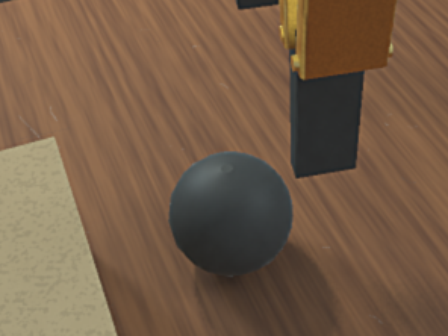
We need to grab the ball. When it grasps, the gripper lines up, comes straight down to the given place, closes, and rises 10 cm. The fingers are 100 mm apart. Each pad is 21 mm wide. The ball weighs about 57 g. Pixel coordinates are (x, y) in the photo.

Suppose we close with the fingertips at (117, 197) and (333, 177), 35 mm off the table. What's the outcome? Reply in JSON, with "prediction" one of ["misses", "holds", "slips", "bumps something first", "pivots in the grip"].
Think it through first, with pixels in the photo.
Way in: clear.
The fingers overlap it by 22 mm from their tips.
Width at the pads: 54 mm
Once gripped, the pads press on it about 10° from head-on.
Weight: about 57 g
Center of mass: (231, 213), 10 mm horizontally from the middle of where it's gripped
The pads can hold that.
Answer: {"prediction": "holds"}
